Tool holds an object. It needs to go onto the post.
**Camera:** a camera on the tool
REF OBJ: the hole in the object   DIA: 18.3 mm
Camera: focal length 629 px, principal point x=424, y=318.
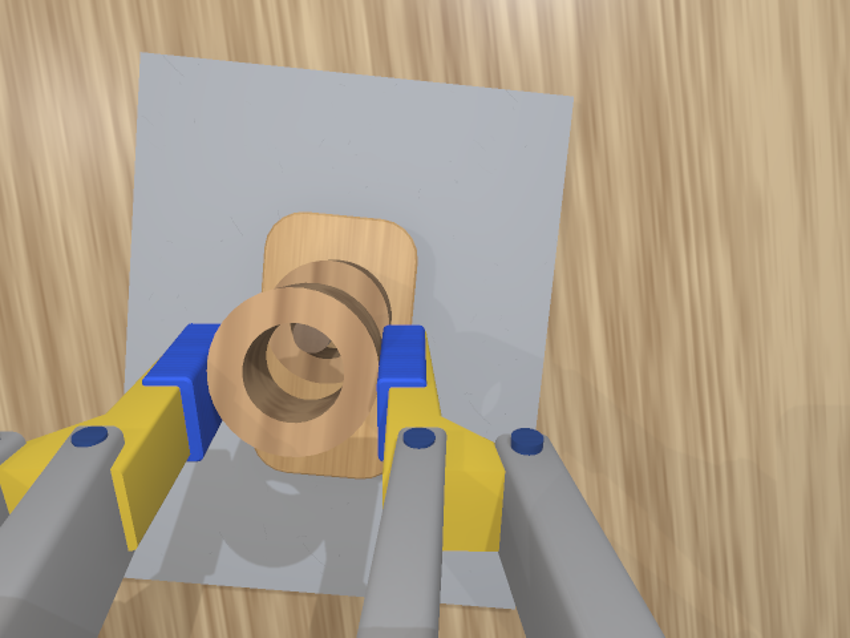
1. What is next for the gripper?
Shift the object 4.4 mm toward the top of the picture. Then guide it straight on.
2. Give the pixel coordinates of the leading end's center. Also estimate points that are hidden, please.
x=310, y=356
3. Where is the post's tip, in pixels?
x=311, y=334
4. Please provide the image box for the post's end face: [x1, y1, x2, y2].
[292, 315, 330, 353]
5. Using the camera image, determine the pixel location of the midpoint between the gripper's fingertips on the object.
x=308, y=361
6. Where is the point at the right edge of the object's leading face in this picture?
x=384, y=356
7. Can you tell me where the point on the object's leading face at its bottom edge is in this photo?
x=311, y=429
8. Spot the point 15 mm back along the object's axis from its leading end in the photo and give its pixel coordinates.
x=296, y=369
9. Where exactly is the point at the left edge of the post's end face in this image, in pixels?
x=292, y=334
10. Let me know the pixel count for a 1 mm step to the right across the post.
4.7
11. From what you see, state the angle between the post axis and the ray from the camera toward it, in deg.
12 degrees
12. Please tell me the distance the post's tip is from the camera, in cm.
13.7 cm
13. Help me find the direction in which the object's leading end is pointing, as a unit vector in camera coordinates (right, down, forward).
[-0.02, -0.10, 0.99]
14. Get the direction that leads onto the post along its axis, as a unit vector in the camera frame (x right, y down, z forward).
[-0.02, -0.10, 0.99]
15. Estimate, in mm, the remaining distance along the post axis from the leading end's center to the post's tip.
Hard to tell from nearly end-on: about 0 to 5 mm. A side view would help.
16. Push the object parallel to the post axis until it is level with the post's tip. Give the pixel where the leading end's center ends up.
x=312, y=354
